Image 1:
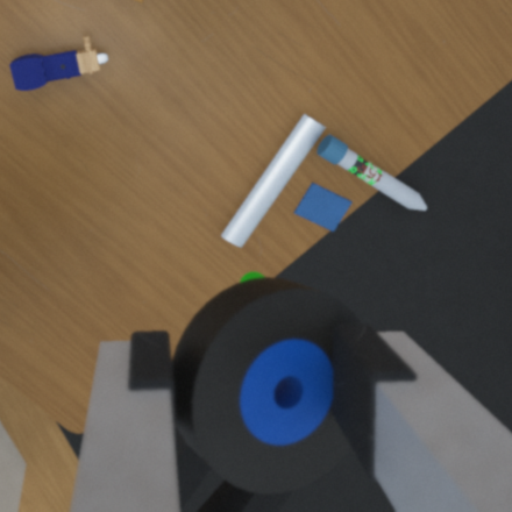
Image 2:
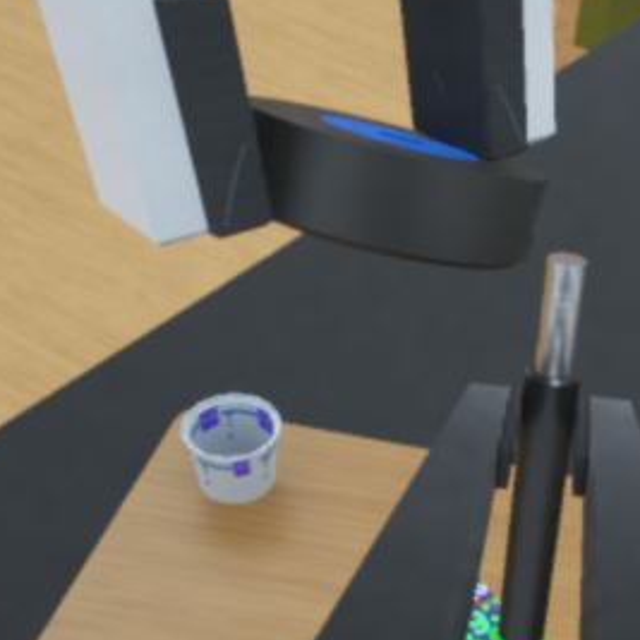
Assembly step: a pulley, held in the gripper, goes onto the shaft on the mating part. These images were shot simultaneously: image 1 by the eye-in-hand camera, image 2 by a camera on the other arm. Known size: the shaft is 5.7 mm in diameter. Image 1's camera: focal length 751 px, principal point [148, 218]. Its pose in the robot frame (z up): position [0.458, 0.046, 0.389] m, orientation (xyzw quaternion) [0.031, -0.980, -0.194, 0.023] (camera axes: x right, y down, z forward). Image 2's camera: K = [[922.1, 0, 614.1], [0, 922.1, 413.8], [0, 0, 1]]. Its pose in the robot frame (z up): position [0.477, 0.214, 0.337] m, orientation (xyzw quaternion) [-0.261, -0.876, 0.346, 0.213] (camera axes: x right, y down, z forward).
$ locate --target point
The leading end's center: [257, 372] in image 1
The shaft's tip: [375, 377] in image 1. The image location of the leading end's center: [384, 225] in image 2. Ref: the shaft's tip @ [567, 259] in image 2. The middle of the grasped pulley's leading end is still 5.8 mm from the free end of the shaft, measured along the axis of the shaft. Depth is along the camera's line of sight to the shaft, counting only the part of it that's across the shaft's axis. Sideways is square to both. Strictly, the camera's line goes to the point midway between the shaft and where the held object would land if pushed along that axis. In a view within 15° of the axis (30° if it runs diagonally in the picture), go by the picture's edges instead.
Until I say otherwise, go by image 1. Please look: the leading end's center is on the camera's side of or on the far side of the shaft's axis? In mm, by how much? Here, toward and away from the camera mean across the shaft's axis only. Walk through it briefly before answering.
Image 1: leading end at [257, 372], shaft at [375, 377]
Image 2: leading end at [384, 225], shaft at [567, 259]
Let g be the gap along the axis, d the offset away from image 1's camera, and s the offset downward in image 1
s ≈ 14.6 mm
In image 1 it looks -17.1 mm out along the axis: 0.56 g + 0.83 d - 0.07 s = -17.1
In image 2 it looks 1.1 mm out along the axis: 0.95 g + 0.01 d - 0.3 s = 1.1
Solving: g = 6.0 mm, d = -23.4 mm
Answer: 23.4 mm to the camera's side
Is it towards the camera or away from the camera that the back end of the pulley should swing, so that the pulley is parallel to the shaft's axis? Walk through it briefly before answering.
Leading end at [257, 372]
10 mm back along its center line: [285, 390]
If it were straight, that would be at [275, 392]
The difference has a component of 6.7 px away from the camera
At about 5.17 px/mm, that's 6.7 / 5.17 = 1.3 mm
Its back end leans asin(1.3 / 10) = 7° that way, so its leading end points towards the camera
Answer: Towards
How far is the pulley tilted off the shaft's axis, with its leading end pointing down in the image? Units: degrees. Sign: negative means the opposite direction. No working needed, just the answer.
8
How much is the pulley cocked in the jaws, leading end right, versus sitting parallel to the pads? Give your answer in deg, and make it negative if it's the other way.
-21
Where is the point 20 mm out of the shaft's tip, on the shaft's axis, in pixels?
[430, 417]
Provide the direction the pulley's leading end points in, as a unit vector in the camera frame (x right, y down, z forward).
[-0.37, -0.12, 0.92]
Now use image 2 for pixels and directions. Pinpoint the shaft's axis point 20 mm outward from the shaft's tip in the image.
[585, 117]
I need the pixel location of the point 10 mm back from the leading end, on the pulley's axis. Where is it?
[399, 145]
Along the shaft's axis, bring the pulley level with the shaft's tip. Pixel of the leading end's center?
[382, 270]
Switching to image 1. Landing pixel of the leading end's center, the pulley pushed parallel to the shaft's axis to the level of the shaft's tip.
[247, 362]
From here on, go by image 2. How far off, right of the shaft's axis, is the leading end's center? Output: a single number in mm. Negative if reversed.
-24.6
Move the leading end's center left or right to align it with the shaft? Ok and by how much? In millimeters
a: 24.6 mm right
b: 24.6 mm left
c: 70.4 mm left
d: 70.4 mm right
a
